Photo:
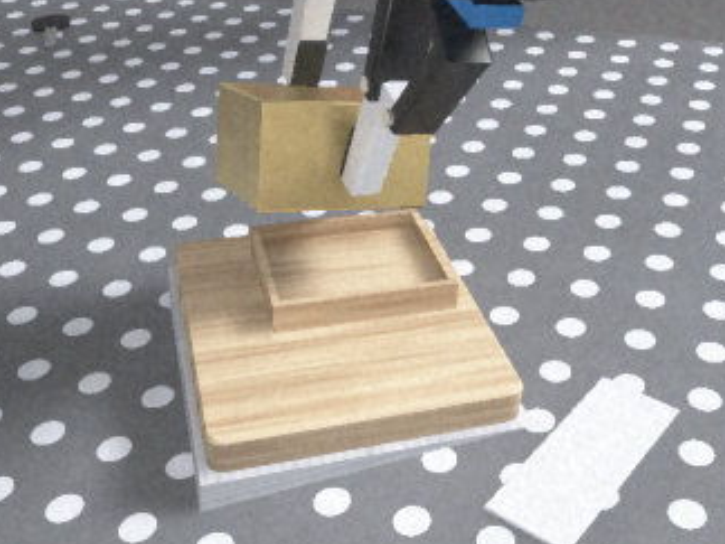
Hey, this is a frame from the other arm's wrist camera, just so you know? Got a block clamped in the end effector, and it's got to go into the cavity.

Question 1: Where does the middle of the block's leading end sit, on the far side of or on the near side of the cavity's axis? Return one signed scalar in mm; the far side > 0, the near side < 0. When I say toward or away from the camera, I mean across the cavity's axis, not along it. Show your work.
Leading end at (318, 195), cavity at (350, 253)
Gap along the axis ≈ 24.6 mm
Pushed straight in, it lands at (318, 258)
Its miss has a component of 5.4 px to the near side
Scale that way ≈ 1.58 px/mm
Offset = 5.4 / 1.58 = 3.4 mm
Answer: -3.4
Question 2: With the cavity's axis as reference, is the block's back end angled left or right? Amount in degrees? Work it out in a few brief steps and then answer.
Leading end at (318, 195)
30 mm back along its center line: (323, 102)
If it were straight, that would be at (318, 109)
The difference has a component of 5.4 px right
At about 3.22 px/mm, that's 5.4 / 3.22 = 1.7 mm
Its back end leans asin(1.7 / 30) = 3° that way, so its leading end points left
Answer: right, 3°
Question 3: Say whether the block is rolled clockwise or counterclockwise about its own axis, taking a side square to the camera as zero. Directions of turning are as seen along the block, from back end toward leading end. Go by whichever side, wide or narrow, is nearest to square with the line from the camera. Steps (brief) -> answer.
Across its leading end, its midline runs from (237, 196) to (393, 193)
Square to the camera, that would run from (233, 189) to (401, 200)
So it's rolled about 22° counterclockwise
Answer: counterclockwise
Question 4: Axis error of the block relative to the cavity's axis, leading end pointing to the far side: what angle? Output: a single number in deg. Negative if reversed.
-17
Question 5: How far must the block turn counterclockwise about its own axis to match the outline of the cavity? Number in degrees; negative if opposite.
-10
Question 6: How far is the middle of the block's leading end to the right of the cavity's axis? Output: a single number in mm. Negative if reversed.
-10.7
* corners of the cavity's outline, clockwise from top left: (257, 229), (411, 212), (449, 279), (279, 301)
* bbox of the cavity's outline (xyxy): [257, 212, 449, 301]
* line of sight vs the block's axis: 78°
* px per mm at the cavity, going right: 2.9
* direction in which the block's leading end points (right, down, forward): [-0.09, 0.97, 0.24]
